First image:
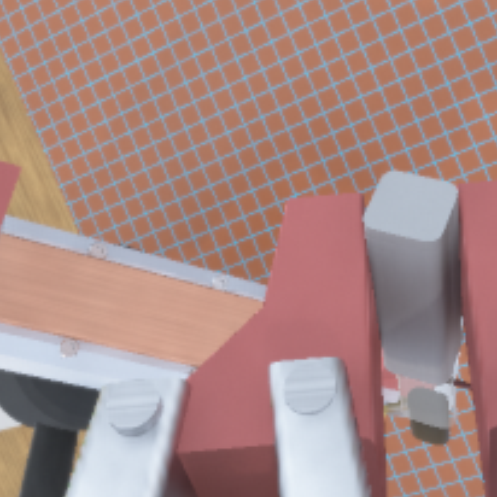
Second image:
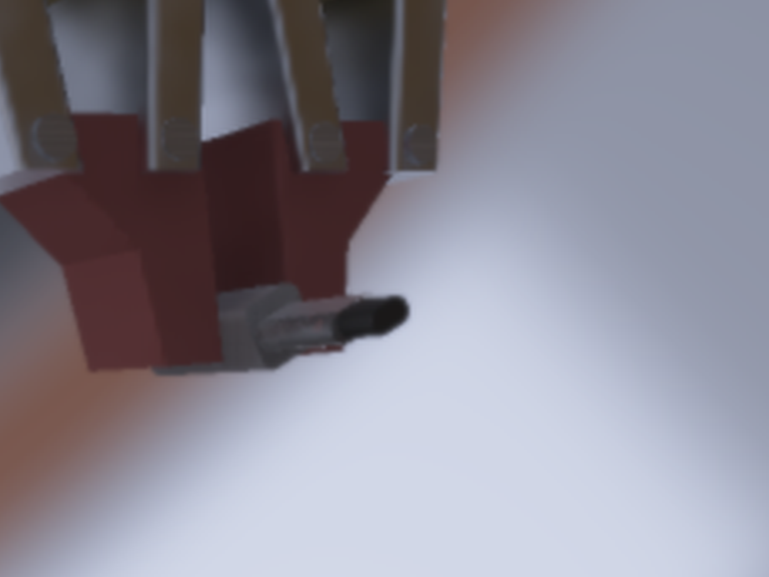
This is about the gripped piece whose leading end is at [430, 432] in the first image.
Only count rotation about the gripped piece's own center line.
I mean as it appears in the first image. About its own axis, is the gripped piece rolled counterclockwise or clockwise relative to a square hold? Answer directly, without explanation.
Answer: clockwise

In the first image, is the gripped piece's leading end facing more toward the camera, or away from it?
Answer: away

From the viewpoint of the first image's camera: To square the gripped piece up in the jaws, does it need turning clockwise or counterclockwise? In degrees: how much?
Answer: 23° counterclockwise

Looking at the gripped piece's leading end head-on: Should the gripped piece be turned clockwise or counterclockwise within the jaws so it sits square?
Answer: clockwise

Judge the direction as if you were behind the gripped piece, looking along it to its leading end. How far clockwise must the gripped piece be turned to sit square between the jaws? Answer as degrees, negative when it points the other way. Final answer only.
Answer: -23
